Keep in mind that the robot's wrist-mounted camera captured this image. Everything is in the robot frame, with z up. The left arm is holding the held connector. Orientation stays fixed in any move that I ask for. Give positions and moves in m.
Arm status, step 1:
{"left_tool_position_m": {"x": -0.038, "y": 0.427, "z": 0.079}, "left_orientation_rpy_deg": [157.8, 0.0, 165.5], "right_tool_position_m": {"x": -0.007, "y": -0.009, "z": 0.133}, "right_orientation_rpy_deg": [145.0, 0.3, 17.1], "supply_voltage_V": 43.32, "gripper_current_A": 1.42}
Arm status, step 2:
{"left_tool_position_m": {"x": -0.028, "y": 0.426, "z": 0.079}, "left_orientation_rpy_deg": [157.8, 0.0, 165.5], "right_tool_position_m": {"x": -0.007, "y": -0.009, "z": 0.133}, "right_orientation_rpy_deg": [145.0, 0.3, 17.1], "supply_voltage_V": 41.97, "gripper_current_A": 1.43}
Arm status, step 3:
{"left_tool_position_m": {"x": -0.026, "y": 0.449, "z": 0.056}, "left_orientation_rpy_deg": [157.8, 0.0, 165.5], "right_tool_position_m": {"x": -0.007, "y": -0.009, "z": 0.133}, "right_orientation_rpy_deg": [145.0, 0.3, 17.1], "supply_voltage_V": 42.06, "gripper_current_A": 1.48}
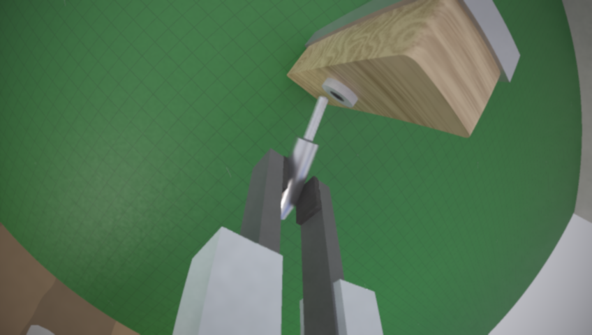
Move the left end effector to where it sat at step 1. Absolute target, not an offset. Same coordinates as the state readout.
{"x": -0.038, "y": 0.427, "z": 0.079}
